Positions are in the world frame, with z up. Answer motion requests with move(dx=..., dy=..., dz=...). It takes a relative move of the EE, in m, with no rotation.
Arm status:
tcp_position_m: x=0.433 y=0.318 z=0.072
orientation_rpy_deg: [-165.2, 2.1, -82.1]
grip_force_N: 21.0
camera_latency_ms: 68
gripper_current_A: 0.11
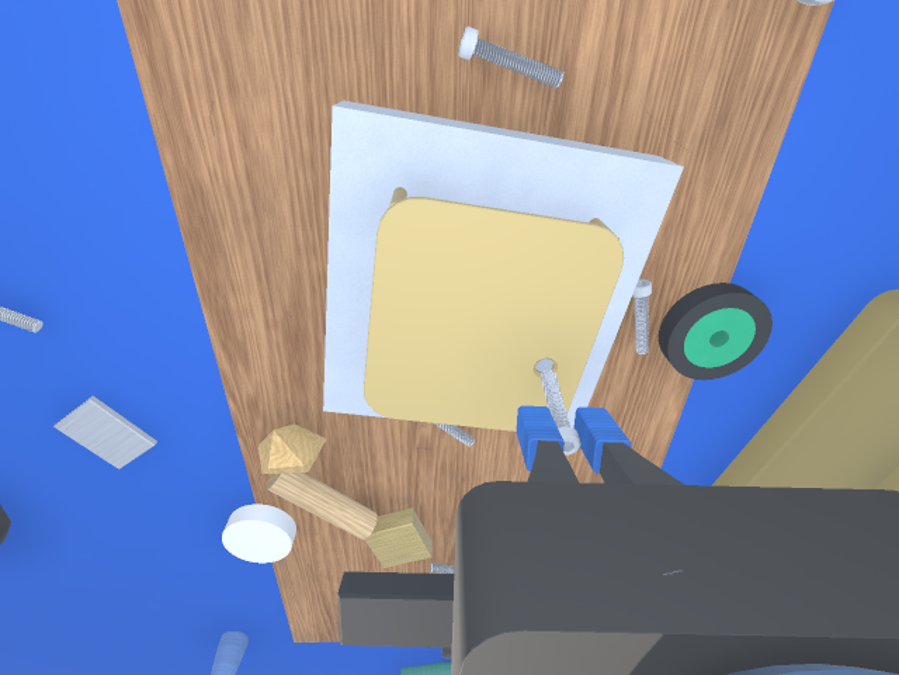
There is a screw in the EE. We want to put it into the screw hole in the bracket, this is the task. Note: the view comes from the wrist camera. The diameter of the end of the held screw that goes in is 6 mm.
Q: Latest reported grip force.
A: 21.0 N

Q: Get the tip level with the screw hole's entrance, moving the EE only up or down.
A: move(dx=0.000, dy=0.000, dz=0.000)
